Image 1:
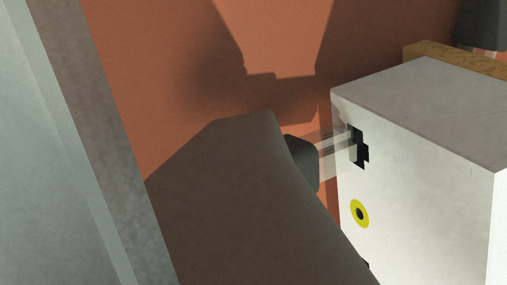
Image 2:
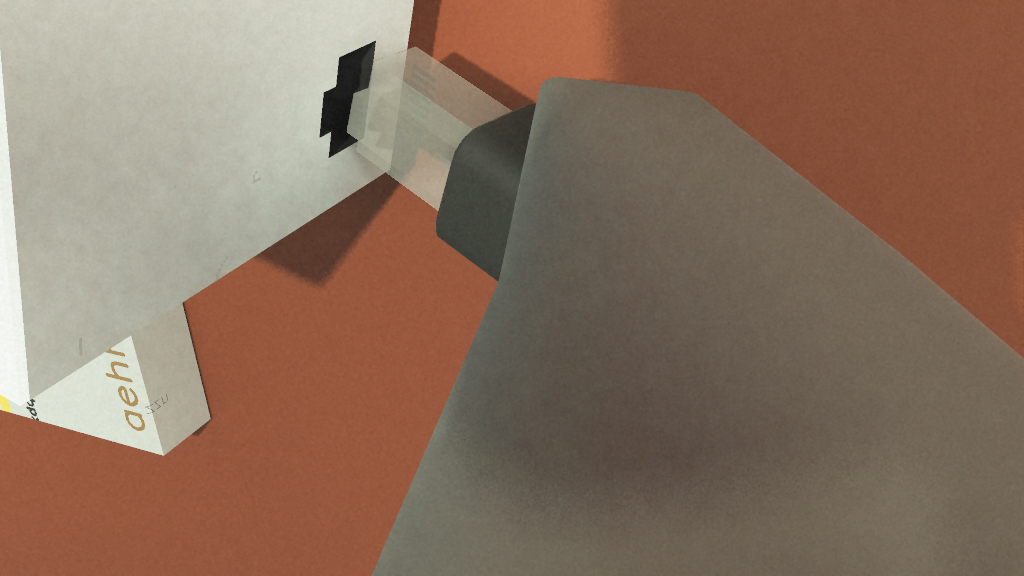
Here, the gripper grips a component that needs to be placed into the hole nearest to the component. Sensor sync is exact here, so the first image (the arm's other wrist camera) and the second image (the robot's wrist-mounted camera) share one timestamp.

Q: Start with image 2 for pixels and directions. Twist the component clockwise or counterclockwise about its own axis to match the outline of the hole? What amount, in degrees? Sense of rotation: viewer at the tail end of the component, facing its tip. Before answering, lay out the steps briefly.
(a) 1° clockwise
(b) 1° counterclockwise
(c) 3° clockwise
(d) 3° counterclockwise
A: Across its tip, its midline runs from (375, 141) to (393, 52)
Matched to the hole, that would run from (373, 141) to (395, 51)
So it's rolled about 3° counterclockwise
Answer: c
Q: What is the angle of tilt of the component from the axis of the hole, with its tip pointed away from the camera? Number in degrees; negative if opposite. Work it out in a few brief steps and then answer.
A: If it were straight, the component would be seen about 63° from end-on
It's seen about 58° from end-on
Its tail end leans 63 - 58 = 5° closer to the camera, so its tip points farther from the camera
Answer: 5
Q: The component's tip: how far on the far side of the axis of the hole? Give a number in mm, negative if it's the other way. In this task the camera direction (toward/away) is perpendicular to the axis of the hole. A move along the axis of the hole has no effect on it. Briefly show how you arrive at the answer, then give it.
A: Image 2: tip at (384, 98), hole at (352, 99)
Image 1: tip at (342, 146), hole at (355, 146)
Let g be the gap along the axis, d the offset away from image 2's camera, and s the offset downward in image 2
s ≈ -1.5 mm
In image 2 it looks 3.2 mm out along the axis: 0.88 g + 0.47 d = 3.2
In image 1 it looks -1.3 mm across the axis (down is positive): -0.89 d - 0.45 s = -1.3
Solving: g = 2.5 mm, d = 2.2 mm
Answer: 2.2
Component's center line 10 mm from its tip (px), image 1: (316, 157)
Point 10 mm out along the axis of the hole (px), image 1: (325, 158)
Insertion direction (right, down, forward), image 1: [0.88, -0.32, 0.35]
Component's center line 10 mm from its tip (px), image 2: (450, 144)
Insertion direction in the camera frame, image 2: [-0.87, -0.40, 0.29]
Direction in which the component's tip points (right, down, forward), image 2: [-0.75, -0.56, 0.35]
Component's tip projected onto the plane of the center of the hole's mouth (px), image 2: (365, 90)
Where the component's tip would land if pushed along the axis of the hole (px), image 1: (349, 143)
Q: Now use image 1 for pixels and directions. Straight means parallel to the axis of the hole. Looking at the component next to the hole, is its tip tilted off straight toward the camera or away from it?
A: Its tip is tilted off away from the camera.
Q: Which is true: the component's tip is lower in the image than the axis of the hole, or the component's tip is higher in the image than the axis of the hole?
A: Higher
